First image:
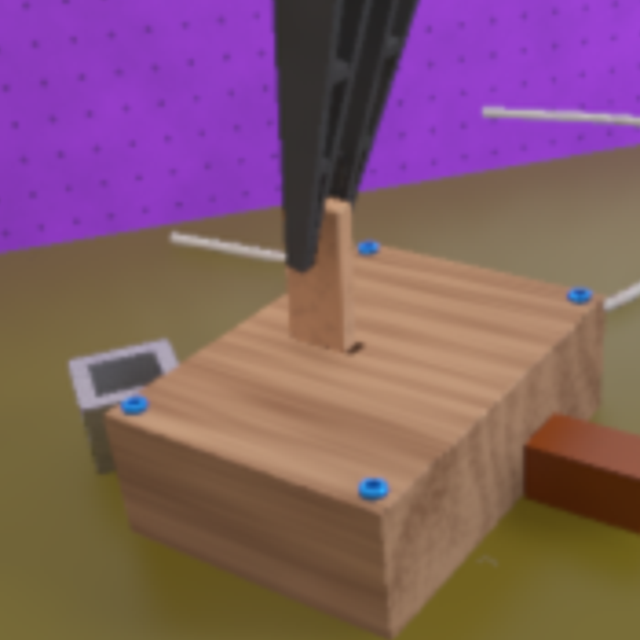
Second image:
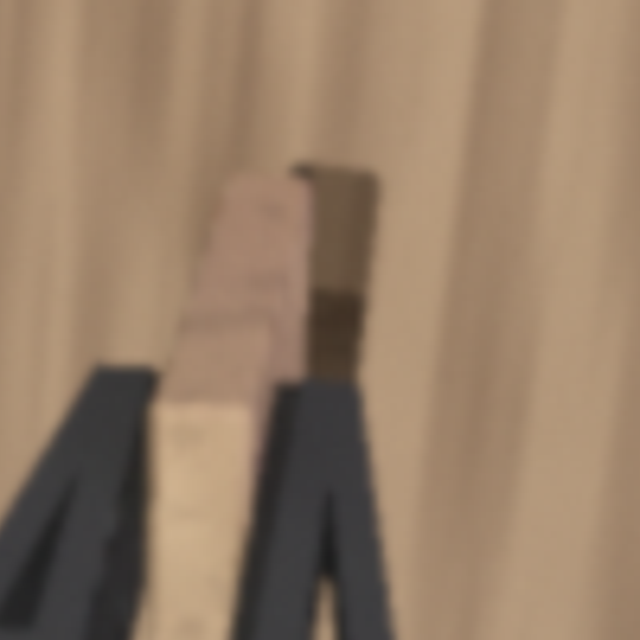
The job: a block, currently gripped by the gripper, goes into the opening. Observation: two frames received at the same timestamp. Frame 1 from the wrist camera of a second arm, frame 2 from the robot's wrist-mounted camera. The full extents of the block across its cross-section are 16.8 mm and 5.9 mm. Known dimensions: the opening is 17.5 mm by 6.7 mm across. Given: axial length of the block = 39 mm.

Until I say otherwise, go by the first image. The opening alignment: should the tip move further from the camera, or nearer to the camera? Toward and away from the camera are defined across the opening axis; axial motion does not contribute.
further
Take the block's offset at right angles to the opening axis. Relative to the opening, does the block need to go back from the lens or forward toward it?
Back from the lens, 3 mm.
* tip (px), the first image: (322, 341)
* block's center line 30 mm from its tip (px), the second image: (214, 471)
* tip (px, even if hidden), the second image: (266, 282)
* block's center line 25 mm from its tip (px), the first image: (318, 252)
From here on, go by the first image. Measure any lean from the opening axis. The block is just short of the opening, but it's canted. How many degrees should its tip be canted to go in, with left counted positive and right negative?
-3°
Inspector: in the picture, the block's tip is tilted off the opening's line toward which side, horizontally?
Left
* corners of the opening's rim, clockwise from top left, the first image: (298, 340), (313, 329), (367, 344), (352, 356)
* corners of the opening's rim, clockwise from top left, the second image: (288, 160), (383, 172), (355, 400), (264, 388)
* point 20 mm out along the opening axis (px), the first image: (325, 272)
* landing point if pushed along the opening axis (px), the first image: (323, 348)
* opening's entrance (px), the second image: (322, 282)
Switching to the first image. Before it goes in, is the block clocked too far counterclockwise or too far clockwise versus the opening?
counterclockwise
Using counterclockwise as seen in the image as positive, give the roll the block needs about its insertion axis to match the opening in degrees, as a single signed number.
-3
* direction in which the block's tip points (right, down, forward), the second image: [0.17, -0.44, 0.88]
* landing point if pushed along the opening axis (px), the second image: (269, 272)
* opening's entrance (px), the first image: (332, 342)
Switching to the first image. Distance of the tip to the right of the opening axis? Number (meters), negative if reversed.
-0.003
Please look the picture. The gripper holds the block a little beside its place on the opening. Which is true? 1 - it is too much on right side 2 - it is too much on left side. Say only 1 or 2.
2
